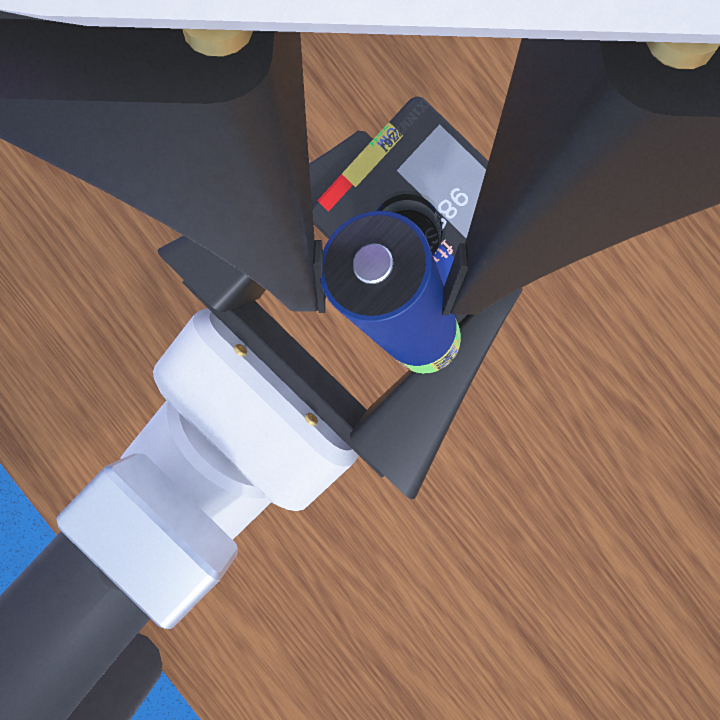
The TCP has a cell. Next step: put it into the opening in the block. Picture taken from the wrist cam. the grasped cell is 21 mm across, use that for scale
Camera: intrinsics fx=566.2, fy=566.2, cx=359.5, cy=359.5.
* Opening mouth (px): (406, 230)
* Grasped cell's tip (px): (425, 338)
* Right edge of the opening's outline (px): (442, 230)
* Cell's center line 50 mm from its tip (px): (394, 294)
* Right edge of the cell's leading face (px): (460, 337)
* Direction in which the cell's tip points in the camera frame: [0.24, 0.16, 0.96]
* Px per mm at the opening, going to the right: 3.3
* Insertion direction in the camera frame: [0.10, -0.09, 0.99]
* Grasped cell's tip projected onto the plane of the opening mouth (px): (425, 338)

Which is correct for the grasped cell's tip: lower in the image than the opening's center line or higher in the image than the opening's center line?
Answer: Lower

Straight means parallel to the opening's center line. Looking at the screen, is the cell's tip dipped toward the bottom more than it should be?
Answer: Yes

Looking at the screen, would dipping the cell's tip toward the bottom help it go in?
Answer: No

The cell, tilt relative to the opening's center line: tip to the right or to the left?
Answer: Right

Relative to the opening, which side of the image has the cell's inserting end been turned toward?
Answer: Right

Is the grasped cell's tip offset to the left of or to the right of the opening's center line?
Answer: Right

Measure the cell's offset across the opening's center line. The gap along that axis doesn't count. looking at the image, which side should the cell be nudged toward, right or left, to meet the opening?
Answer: left
